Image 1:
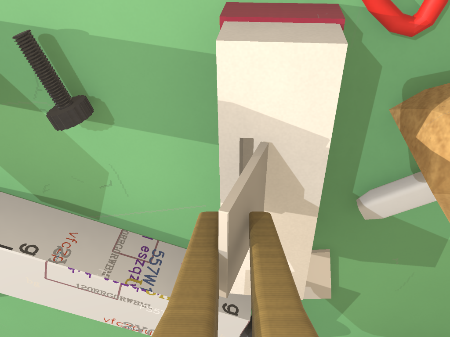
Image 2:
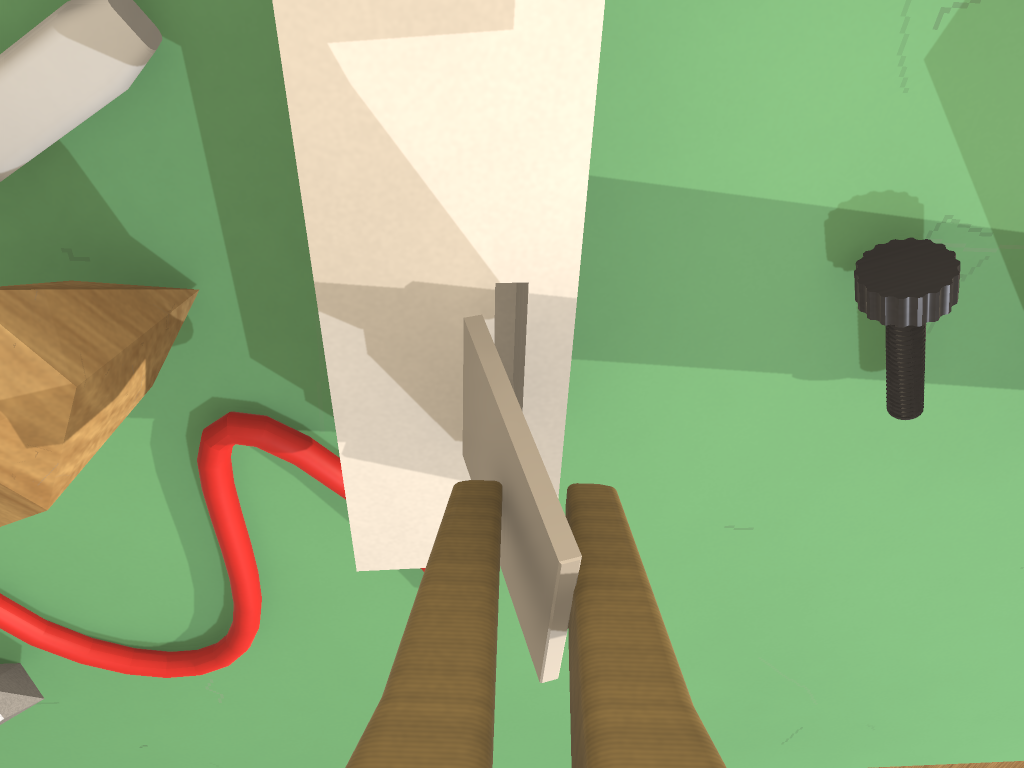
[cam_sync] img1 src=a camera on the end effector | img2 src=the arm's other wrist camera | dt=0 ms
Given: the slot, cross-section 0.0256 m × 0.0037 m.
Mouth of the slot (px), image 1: [245, 176]
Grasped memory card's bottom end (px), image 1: [262, 180]
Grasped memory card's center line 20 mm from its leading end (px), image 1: [240, 223]
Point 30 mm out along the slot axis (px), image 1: [235, 258]
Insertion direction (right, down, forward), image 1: [0.12, -0.59, 0.80]
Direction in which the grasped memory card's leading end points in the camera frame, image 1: [0.34, -0.48, 0.81]
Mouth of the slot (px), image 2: [509, 370]
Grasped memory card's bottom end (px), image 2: [471, 389]
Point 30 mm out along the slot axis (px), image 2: [533, 574]
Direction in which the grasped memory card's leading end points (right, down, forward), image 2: [-0.29, -0.71, 0.64]
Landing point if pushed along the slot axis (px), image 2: [470, 376]
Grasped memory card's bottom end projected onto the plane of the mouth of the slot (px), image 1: [262, 175]
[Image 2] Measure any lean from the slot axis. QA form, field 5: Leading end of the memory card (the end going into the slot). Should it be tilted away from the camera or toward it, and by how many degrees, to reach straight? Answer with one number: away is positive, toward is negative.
7°
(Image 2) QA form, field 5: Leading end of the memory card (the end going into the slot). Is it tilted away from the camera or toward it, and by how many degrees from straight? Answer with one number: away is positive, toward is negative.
-7°
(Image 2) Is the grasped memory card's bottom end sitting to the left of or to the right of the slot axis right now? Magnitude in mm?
4.8 mm left
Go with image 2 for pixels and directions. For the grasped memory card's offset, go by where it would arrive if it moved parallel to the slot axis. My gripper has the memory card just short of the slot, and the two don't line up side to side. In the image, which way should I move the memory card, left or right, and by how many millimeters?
Right, 4.8 mm
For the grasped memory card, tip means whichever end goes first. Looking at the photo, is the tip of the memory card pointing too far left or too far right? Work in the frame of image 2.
It's pointing too far left.
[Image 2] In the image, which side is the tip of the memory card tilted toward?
Left
